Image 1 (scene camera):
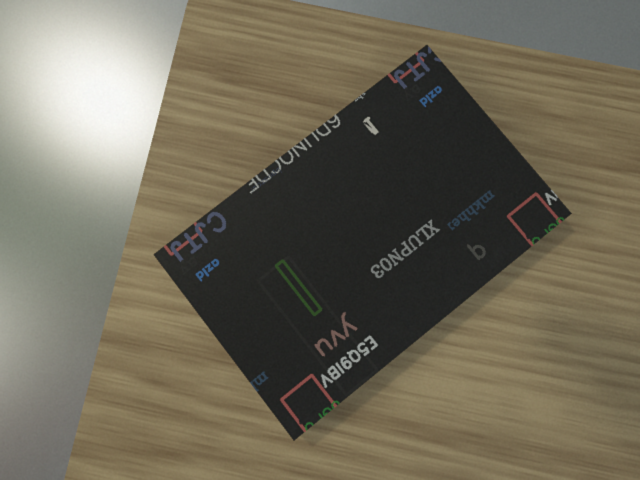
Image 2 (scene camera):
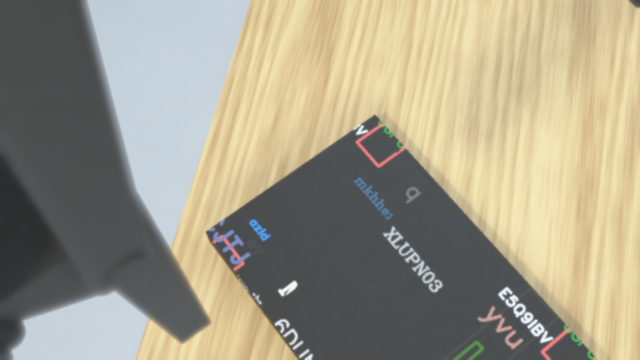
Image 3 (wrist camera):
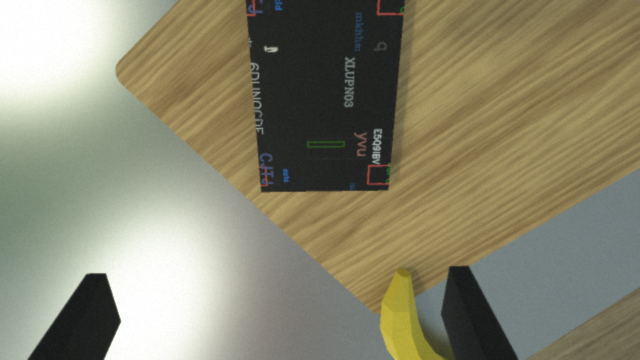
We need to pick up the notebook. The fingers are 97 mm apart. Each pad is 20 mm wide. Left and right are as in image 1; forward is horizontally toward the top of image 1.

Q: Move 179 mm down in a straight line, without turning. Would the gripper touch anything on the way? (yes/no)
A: yes
